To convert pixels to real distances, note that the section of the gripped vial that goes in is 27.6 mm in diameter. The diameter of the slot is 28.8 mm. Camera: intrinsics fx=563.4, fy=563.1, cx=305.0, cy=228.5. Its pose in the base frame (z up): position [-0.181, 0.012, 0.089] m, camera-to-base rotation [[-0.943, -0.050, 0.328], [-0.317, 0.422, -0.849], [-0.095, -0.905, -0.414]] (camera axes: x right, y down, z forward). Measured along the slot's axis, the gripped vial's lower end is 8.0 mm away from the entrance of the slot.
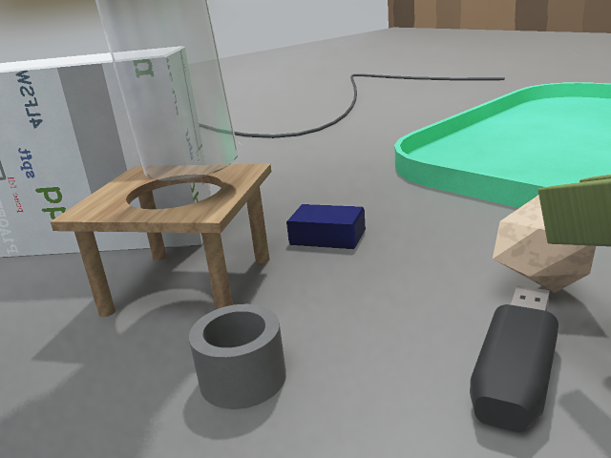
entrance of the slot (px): (174, 190)
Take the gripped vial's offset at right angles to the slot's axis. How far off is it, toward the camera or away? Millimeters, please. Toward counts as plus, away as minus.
+4 mm
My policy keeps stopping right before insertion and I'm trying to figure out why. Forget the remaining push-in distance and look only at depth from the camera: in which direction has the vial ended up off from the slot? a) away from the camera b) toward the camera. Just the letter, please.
b
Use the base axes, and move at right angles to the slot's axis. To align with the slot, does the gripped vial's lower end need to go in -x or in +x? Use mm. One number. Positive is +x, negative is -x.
8
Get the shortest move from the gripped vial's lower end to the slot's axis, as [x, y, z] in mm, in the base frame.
[7.5, 0.3, 0.0]
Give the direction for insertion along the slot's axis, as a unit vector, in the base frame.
[0.00, 0.00, -1.00]
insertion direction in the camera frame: [0.10, 0.91, 0.41]
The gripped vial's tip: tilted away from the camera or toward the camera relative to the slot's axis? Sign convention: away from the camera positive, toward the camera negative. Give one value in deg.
1
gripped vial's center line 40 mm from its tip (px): (157, 21)
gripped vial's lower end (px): (192, 165)
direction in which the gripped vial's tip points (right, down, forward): [0.14, 0.89, 0.43]
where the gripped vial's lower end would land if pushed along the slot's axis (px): (197, 190)
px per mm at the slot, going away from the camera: 1.1
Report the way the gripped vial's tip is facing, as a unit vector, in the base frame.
[-0.03, -0.04, -1.00]
